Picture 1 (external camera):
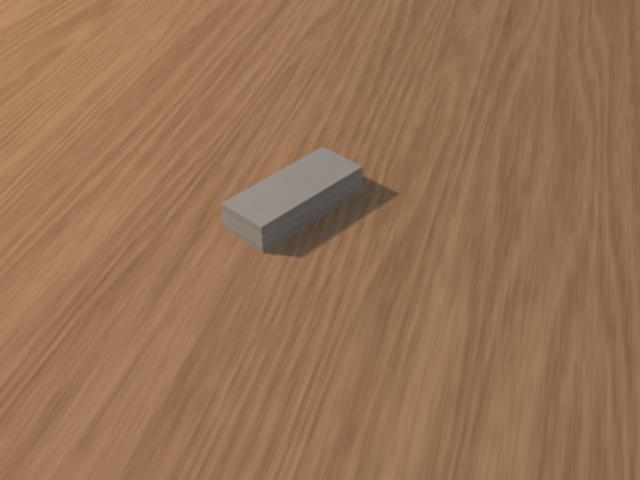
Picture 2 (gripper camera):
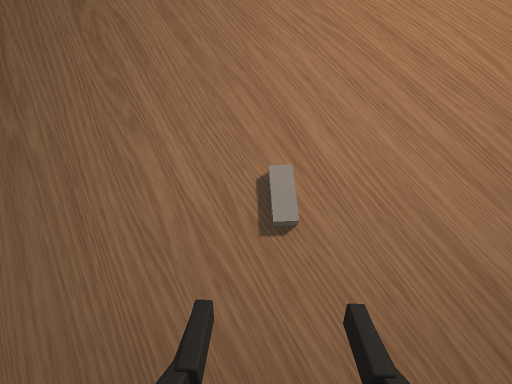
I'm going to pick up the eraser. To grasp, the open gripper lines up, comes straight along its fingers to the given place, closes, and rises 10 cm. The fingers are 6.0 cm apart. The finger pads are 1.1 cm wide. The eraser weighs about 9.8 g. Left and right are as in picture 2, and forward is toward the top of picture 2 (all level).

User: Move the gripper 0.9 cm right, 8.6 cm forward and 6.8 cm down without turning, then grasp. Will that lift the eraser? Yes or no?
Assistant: Yes

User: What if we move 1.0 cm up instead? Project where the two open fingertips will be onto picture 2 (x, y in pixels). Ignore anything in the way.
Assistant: [210, 309] and [351, 313]

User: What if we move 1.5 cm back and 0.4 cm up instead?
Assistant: [209, 349] and [352, 353]

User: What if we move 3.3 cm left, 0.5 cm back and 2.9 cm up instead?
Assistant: [106, 322] and [275, 327]

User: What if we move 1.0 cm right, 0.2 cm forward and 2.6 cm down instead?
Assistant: [239, 306] and [348, 309]

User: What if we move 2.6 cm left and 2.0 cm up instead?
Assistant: [138, 308] and [292, 313]

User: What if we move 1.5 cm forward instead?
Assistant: [215, 275] and [339, 278]

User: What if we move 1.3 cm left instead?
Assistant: [186, 310] and [316, 313]

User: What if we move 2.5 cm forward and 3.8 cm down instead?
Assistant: [225, 268] and [320, 270]
